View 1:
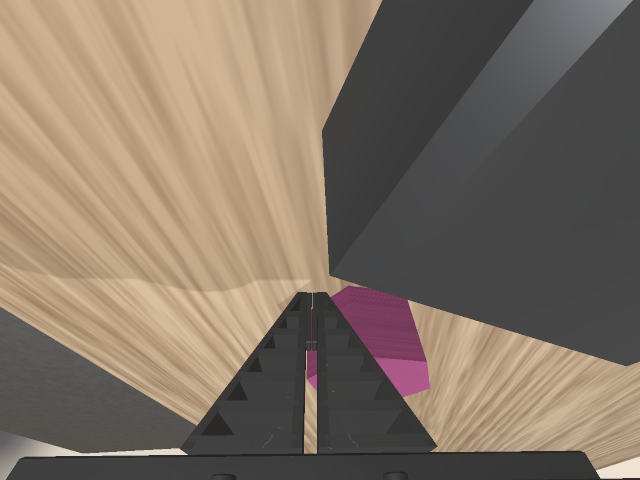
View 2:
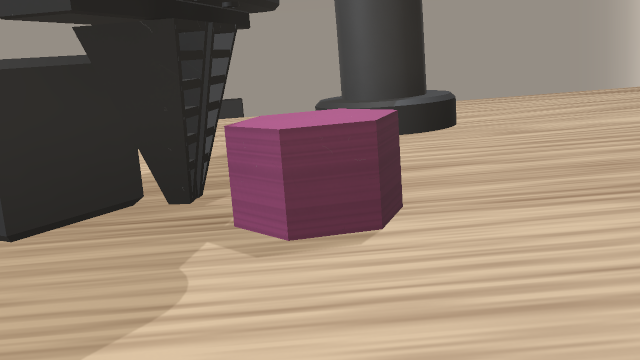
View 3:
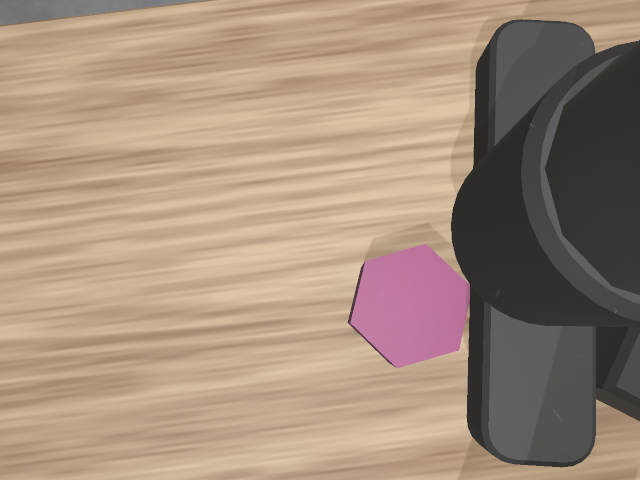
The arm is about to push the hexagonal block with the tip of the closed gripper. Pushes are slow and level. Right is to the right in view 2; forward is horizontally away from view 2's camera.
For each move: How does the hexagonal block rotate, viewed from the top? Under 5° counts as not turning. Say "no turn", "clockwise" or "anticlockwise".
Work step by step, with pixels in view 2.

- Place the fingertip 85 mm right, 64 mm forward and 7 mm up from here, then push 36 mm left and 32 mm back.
Center of mass: [316, 167]
Path: [441, 129] to [348, 148]
Looking along the push, its line passes 2 mm right of the center of mass.
That leaves almost no lever to turn it.
Answer: no turn
